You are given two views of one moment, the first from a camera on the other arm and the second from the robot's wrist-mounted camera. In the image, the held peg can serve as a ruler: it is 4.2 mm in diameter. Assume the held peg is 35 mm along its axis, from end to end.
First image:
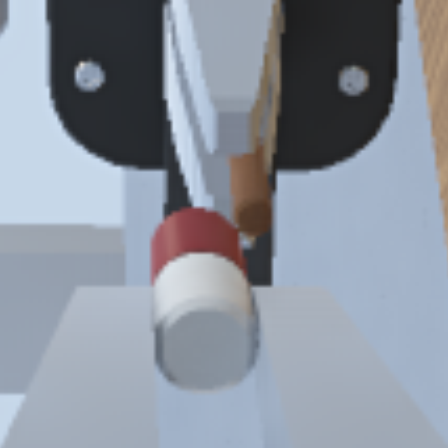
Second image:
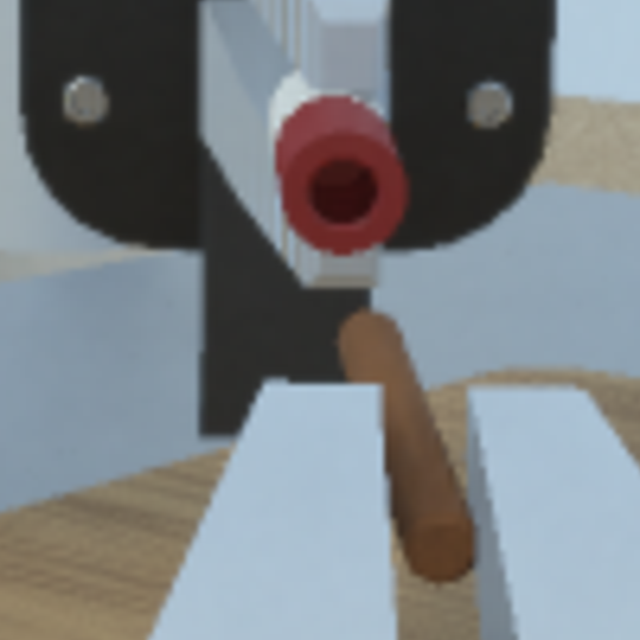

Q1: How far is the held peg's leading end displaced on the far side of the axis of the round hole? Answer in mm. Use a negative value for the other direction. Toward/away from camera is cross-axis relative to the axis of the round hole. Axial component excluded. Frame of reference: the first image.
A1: 2.0

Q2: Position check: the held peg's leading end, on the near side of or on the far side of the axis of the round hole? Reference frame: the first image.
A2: Far side

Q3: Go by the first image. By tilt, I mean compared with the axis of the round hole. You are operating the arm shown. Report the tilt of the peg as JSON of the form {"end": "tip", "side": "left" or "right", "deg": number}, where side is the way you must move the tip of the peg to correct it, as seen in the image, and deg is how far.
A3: {"end": "tip", "side": "right", "deg": 2}

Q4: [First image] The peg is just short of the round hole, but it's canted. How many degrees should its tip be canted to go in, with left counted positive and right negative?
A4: -2°

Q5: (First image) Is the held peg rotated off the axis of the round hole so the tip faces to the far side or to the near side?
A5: Near side

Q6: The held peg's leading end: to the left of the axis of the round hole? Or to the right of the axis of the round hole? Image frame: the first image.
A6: Right

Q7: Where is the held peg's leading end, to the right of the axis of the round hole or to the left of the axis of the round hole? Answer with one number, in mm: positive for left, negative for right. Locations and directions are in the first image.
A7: -6.1

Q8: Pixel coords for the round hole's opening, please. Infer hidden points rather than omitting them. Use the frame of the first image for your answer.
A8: x=195, y=251

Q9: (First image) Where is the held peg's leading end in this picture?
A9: x=253, y=218

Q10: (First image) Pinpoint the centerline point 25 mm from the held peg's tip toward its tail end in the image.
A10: x=247, y=163

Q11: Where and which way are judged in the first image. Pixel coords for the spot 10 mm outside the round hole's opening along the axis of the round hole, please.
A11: x=192, y=219

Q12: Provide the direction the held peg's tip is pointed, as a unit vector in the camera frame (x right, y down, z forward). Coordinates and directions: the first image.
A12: [-0.02, 0.24, -0.97]

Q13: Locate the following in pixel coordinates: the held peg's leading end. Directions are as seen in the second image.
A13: x=368, y=338

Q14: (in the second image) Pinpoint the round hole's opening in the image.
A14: x=343, y=193

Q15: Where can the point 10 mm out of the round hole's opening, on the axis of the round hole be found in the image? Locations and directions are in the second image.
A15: x=353, y=229

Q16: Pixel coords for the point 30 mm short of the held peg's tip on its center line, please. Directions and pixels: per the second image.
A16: x=430, y=513

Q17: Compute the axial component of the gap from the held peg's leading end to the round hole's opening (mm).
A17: 13.4 mm

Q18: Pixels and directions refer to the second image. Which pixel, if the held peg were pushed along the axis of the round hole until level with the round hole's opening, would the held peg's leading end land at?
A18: x=355, y=282

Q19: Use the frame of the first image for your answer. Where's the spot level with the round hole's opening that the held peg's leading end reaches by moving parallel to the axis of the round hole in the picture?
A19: x=262, y=260

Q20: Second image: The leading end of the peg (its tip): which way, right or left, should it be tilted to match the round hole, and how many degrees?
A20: Right, 2°
